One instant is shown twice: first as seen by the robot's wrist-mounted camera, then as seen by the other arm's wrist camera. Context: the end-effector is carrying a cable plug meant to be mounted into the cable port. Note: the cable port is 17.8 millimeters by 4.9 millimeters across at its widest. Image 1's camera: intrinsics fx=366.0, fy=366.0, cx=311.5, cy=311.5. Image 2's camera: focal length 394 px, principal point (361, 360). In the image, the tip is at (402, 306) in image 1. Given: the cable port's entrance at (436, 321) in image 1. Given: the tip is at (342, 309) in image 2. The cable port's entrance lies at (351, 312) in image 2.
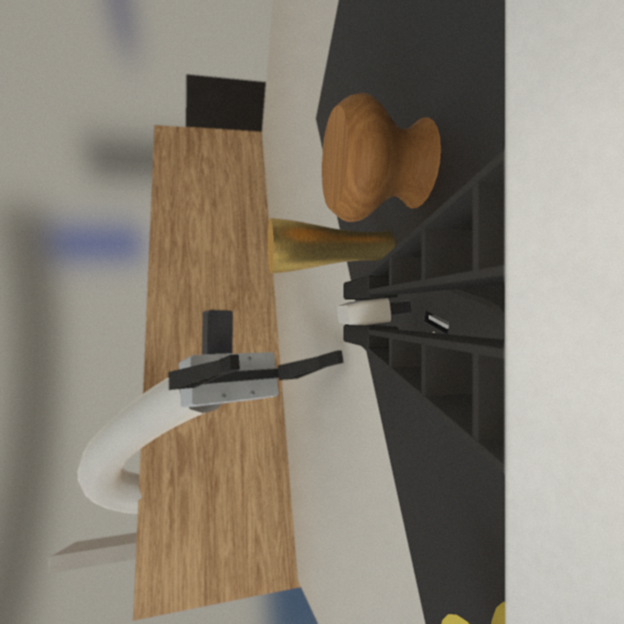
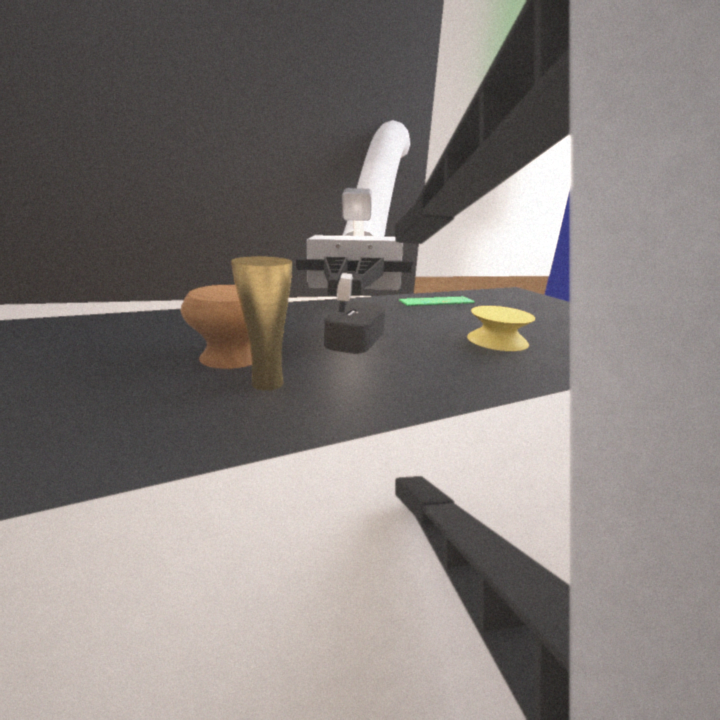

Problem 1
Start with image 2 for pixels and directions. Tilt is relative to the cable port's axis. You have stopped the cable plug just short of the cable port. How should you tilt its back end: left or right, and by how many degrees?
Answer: Left, 5°
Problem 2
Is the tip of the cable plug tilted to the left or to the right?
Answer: The tip is tilted to the left.
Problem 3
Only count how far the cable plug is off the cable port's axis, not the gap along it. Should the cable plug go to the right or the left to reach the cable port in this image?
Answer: The right
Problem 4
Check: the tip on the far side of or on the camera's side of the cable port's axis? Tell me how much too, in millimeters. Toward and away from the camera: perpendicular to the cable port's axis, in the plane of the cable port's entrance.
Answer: 16 mm to the camera's side
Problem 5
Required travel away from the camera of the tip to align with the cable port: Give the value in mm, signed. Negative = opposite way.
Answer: 16
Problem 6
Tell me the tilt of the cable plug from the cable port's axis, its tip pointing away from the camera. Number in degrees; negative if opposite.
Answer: 2
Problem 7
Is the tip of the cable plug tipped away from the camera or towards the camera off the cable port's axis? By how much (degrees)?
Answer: 2 deg away
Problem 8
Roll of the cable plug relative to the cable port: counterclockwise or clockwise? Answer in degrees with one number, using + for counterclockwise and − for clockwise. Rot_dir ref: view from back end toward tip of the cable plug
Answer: 15
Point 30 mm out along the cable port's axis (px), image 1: (366, 325)
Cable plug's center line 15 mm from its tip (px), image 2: (344, 291)
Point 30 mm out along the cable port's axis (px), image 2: (352, 277)
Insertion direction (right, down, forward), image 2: [-0.05, 0.92, 0.38]
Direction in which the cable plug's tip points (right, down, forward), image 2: [-0.14, 0.90, 0.41]
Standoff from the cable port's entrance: 7 mm
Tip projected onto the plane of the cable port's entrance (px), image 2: (342, 316)
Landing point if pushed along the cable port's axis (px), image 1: (415, 306)
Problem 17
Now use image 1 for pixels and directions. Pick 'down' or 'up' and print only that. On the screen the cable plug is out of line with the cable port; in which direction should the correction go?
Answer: down
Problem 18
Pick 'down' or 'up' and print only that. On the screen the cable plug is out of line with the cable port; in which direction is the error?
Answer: up
